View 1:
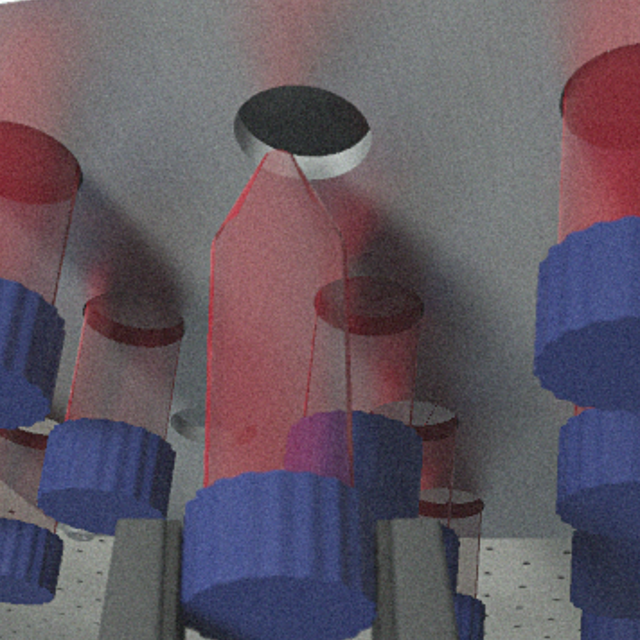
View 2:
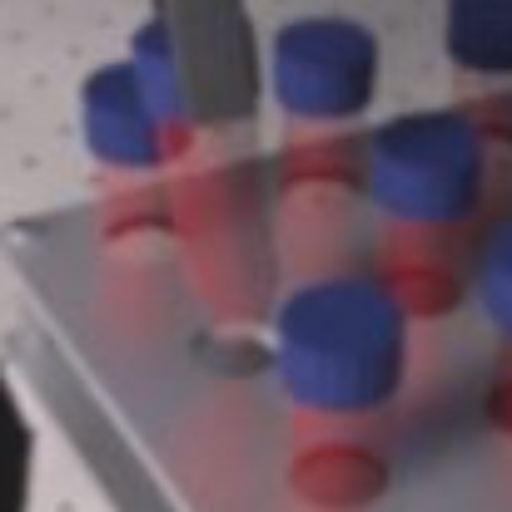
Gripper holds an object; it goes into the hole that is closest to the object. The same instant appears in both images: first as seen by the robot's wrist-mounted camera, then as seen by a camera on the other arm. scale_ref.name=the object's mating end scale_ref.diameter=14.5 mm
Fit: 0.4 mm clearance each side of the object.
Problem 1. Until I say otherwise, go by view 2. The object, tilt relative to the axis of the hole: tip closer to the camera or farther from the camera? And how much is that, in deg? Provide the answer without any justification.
closer, 5°
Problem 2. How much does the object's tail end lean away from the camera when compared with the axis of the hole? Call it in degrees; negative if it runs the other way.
5
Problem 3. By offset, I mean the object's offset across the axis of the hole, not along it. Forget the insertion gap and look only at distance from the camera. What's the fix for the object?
Move it away from the camera.
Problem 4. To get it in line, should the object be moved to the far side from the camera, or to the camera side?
To the far side from the camera, 2.1 mm.
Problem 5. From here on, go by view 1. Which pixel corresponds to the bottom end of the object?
[278, 161]
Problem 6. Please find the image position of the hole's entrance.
[302, 135]
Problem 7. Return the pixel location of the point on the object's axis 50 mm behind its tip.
[278, 568]
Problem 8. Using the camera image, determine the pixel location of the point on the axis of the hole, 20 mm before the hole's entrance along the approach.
[282, 291]
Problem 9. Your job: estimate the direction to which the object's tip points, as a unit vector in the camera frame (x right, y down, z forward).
[0.00, -0.91, 0.41]
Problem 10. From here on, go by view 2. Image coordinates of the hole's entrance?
[235, 349]
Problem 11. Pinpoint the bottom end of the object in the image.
[245, 344]
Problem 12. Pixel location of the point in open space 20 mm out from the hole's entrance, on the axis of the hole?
[232, 250]
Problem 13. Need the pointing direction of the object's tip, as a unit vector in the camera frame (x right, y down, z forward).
[0.08, 0.80, 0.60]
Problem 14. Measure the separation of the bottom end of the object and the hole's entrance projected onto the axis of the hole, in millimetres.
2.7 mm
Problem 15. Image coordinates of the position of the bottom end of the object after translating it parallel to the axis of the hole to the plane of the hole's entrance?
[246, 357]
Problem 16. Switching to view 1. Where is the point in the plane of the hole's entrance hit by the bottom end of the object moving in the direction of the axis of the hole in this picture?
[281, 141]
